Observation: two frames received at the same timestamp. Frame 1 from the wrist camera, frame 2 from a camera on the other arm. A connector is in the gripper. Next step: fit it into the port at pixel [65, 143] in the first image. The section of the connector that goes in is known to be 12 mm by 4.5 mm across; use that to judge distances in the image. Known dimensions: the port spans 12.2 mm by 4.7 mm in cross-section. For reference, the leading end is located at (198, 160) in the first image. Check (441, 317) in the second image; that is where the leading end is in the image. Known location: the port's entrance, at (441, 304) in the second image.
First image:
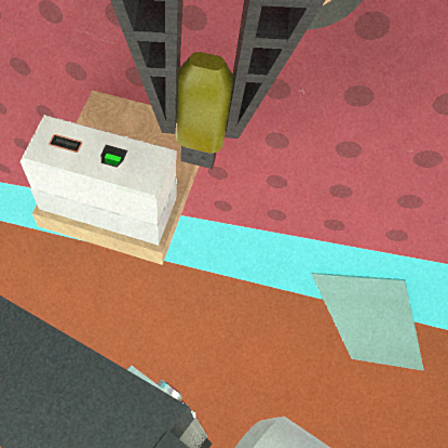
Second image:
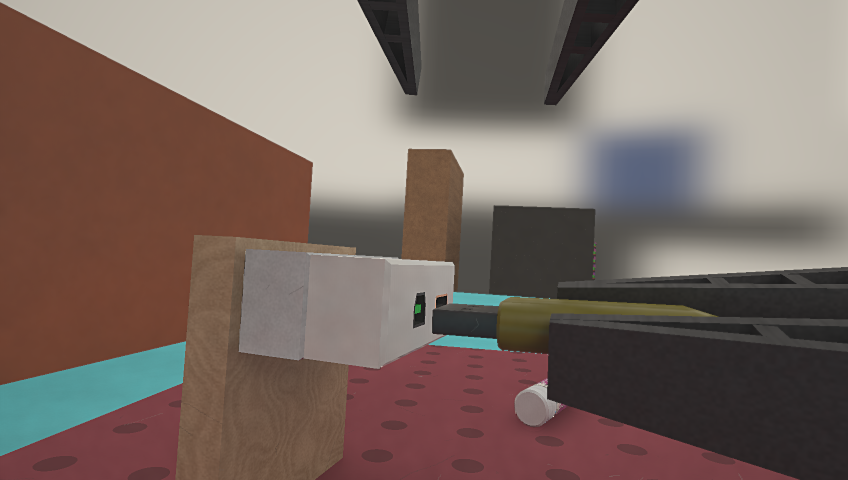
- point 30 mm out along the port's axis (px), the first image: (50, 91)
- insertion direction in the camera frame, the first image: [0.05, 0.37, 0.93]
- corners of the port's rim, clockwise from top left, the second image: (436, 297), (447, 295), (446, 310), (435, 313)
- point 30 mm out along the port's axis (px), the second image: (538, 312)
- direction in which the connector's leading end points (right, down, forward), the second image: [-0.95, -0.01, 0.32]
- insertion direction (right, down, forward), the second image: [-0.95, -0.04, 0.32]
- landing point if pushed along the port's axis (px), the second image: (362, 309)
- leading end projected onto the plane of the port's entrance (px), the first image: (195, 185)

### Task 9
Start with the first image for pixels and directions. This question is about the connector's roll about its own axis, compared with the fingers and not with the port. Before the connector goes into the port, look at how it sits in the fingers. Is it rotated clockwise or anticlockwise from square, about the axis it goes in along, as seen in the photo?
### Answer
It's rotated clockwise from square.

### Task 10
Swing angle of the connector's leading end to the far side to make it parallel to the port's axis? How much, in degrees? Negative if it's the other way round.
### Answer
-1

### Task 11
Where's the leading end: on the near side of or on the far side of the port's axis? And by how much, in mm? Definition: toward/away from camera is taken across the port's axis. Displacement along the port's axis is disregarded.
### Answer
near side, 27 mm

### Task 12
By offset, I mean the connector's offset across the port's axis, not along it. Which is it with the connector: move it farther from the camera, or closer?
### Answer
Move it farther from the camera, 27 mm.

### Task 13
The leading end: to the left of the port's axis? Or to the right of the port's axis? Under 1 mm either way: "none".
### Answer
right

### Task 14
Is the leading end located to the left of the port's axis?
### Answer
no

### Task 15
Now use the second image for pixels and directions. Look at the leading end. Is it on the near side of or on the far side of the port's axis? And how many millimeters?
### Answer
near side, 57 mm

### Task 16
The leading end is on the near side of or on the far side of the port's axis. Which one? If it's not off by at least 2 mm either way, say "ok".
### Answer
near side

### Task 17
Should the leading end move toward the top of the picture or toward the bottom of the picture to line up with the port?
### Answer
up
